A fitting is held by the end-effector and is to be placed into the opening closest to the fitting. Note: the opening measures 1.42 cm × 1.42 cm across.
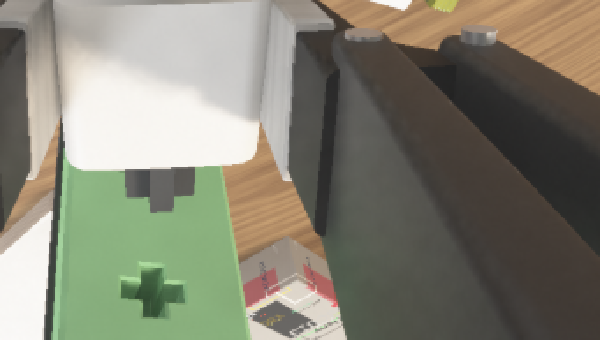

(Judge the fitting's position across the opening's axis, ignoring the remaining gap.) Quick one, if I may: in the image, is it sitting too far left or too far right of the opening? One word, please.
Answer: left
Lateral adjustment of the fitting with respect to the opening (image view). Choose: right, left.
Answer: Right
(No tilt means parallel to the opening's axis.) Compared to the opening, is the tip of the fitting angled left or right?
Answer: Right.
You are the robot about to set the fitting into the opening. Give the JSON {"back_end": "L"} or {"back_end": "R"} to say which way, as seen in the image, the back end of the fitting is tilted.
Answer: {"back_end": "L"}
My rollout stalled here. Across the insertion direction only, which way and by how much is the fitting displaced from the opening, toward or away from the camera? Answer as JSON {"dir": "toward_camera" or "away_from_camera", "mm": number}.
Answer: {"dir": "away_from_camera", "mm": 4.3}
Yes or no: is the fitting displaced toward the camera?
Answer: No
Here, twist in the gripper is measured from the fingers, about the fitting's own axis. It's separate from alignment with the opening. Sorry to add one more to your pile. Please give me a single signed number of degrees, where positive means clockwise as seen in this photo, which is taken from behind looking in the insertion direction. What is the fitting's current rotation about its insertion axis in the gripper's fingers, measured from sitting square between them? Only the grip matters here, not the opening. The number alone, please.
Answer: -4
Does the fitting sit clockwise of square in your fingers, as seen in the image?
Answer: No
